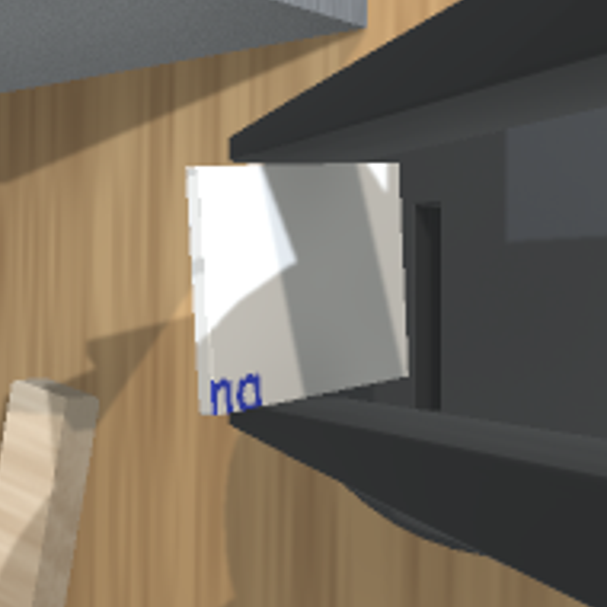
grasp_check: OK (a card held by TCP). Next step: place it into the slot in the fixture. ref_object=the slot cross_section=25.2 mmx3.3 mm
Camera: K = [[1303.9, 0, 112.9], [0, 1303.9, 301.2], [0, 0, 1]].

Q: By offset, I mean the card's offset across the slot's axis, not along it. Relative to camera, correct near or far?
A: Far
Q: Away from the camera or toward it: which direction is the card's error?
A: Toward the camera.
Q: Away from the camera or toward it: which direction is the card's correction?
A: Away from the camera.
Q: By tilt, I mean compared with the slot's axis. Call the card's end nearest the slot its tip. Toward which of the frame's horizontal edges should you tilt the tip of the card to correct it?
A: Toward the bottom edge
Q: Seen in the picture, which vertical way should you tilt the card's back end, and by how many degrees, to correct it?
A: Up, 5°
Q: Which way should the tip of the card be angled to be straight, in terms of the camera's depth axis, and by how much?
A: Away from the camera, 6°
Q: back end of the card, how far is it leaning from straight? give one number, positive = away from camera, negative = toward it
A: +6°
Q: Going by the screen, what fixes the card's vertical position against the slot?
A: Bring it lower
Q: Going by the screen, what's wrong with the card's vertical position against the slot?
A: It's high
